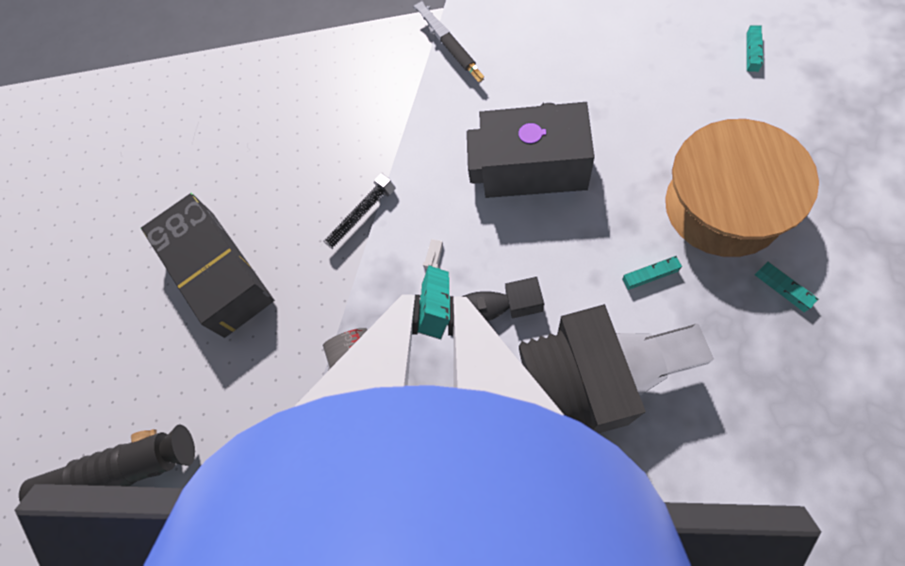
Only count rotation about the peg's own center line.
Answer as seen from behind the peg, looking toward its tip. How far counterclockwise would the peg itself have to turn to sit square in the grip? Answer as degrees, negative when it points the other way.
+17

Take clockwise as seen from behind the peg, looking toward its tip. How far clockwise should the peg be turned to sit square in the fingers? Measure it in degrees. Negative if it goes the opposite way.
-17

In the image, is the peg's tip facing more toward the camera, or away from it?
away

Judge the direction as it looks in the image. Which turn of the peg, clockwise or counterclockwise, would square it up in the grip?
counterclockwise
